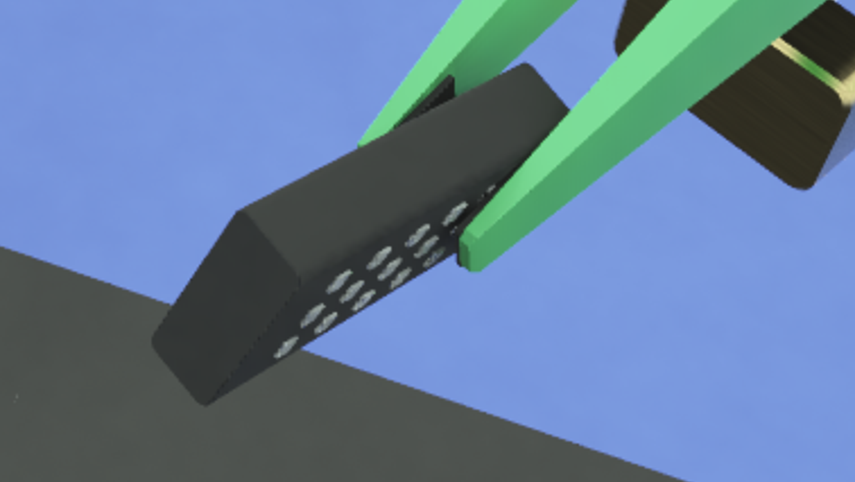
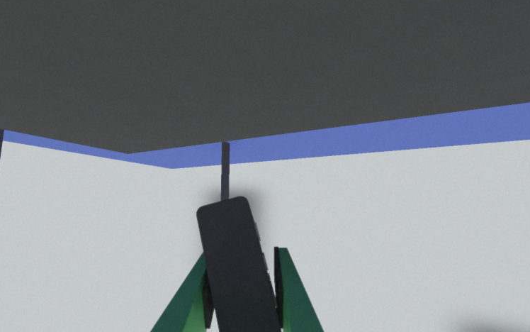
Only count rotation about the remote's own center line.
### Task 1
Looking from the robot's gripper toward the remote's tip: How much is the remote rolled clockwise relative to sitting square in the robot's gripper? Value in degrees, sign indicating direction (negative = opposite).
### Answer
-14

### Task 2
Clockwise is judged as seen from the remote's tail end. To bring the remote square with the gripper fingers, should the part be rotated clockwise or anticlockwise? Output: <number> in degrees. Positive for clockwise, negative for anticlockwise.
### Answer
14

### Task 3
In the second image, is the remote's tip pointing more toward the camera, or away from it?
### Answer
Away
